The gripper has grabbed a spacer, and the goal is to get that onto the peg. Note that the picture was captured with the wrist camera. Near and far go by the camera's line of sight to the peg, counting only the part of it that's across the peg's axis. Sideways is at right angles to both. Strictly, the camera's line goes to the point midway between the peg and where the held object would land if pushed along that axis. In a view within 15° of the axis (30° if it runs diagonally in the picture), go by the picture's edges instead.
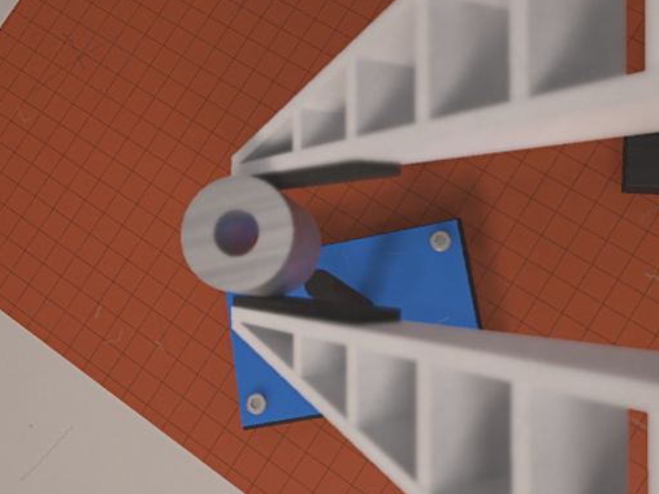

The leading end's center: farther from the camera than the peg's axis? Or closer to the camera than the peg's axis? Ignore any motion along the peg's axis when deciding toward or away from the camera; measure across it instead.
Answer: farther
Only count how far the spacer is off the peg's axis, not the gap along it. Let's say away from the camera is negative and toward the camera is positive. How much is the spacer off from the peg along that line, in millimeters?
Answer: -1.4 mm
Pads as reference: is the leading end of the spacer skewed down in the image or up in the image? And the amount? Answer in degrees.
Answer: 7° down
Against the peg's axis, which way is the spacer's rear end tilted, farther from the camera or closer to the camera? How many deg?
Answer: 2° closer
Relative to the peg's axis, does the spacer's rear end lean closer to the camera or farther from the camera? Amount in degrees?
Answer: 2° closer
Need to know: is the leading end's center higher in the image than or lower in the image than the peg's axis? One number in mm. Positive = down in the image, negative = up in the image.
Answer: -1.6
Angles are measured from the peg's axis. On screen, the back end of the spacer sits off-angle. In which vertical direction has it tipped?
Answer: Down
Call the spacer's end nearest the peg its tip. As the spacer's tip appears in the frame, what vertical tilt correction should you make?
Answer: Tip tilted down
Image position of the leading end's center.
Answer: [272, 246]
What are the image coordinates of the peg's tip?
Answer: [318, 283]
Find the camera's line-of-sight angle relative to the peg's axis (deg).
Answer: 15
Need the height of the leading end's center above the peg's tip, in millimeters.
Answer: 33.7
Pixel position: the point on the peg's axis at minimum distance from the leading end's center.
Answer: [274, 258]
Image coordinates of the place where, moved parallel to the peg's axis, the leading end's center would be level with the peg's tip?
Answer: [317, 274]
